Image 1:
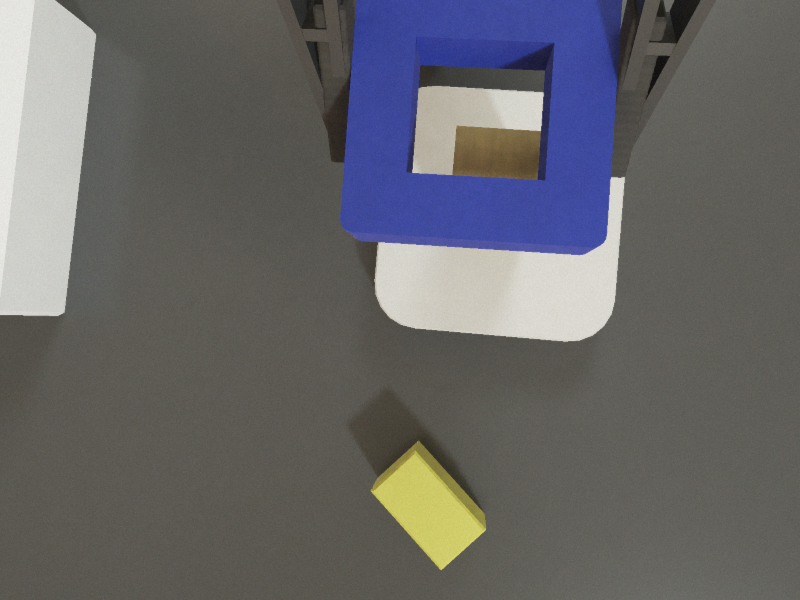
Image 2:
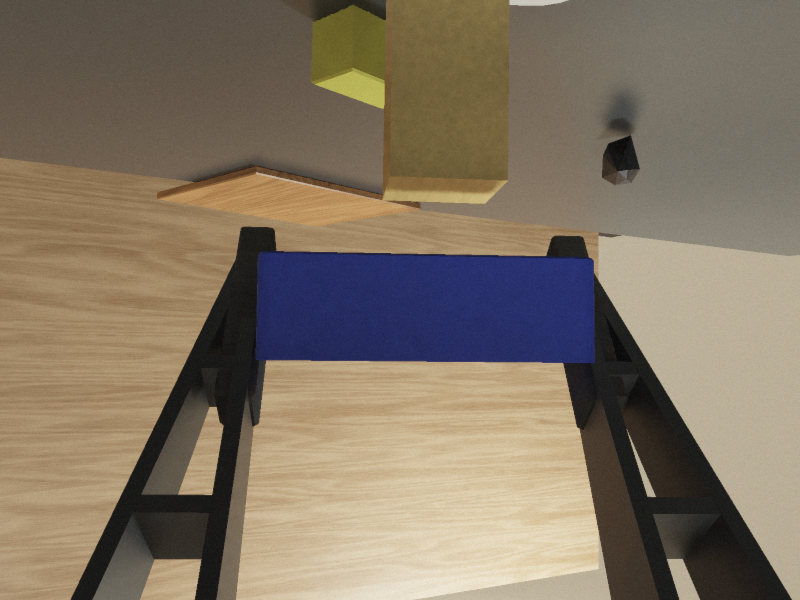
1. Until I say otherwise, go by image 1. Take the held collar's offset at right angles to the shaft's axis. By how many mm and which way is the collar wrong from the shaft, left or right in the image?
4.0 mm left
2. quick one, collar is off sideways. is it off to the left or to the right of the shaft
to the left
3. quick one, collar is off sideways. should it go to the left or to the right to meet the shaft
to the right
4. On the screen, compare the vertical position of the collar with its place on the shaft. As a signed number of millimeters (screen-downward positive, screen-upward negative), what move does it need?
+5.1 mm
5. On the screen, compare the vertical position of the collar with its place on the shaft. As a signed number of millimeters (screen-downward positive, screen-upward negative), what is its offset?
-5.1 mm
